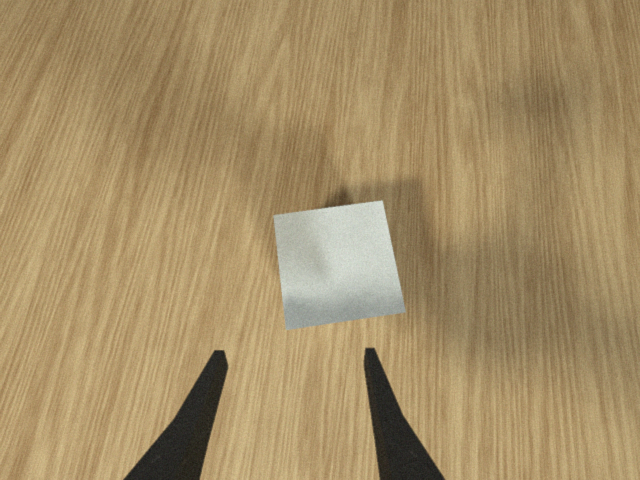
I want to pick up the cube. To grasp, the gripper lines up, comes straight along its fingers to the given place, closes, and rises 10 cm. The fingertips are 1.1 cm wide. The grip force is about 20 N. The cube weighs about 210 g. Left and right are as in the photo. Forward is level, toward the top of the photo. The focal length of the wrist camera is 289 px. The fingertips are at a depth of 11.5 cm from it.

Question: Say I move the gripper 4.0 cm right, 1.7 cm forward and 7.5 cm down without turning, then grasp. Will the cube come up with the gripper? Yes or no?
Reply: No

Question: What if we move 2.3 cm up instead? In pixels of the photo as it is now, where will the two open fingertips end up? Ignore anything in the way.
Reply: (203, 368) and (374, 365)

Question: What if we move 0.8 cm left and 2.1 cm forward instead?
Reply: (210, 304) and (342, 302)

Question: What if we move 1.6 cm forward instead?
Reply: (229, 316) and (362, 314)

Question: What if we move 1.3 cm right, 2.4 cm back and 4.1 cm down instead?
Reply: (273, 395) and (380, 394)
